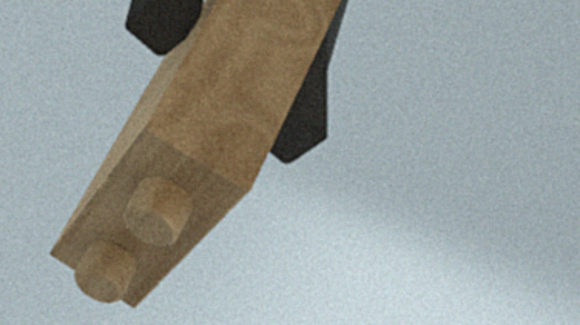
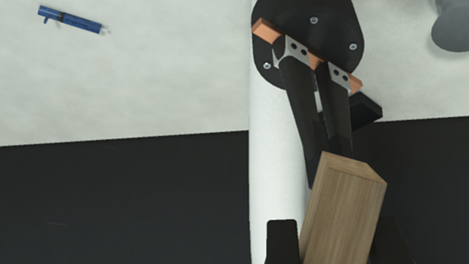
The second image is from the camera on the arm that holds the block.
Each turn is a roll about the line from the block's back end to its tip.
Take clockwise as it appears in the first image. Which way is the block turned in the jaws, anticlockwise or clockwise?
anticlockwise
